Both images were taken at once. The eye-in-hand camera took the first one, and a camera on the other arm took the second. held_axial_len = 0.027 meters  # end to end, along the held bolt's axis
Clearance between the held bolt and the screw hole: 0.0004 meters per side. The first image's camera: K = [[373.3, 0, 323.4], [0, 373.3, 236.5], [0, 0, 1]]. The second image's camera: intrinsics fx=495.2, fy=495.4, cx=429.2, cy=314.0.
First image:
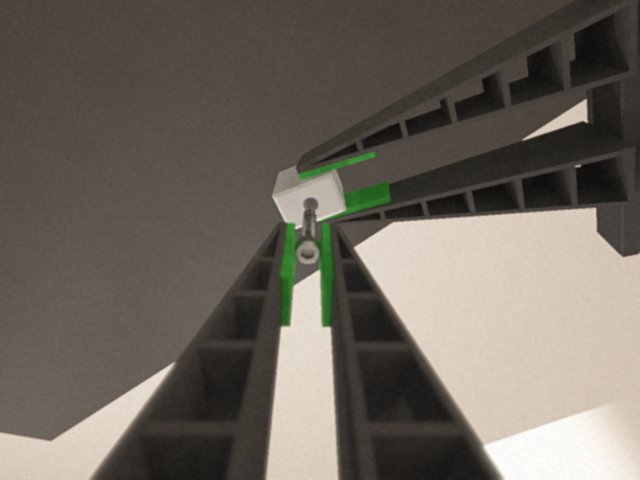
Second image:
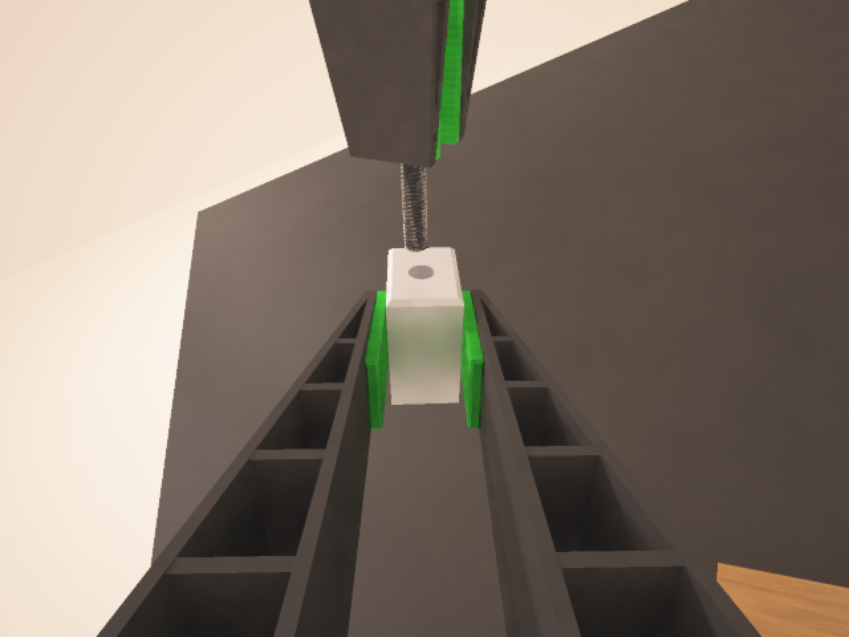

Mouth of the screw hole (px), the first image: (310, 204)
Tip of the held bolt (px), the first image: (310, 214)
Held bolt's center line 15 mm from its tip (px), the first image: (308, 234)
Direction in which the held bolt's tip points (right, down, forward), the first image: [-0.01, -0.48, 0.88]
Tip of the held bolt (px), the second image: (416, 246)
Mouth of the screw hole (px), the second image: (421, 272)
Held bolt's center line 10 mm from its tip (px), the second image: (414, 202)
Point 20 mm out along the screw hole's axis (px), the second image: (420, 183)
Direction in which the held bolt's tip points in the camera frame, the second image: [0.02, 0.81, 0.58]
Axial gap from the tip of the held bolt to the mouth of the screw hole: 0.0058 m
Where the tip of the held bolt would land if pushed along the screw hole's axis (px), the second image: (416, 270)
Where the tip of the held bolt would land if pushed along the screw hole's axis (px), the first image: (310, 207)
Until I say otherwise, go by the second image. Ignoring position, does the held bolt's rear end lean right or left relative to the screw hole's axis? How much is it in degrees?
1° left
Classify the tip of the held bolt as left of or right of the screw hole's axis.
Left
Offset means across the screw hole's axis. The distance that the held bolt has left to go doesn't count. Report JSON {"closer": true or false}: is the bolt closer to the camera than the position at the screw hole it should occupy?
{"closer": false}
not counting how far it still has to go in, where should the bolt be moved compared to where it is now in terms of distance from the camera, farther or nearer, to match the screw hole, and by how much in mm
nearer, 0.6 mm
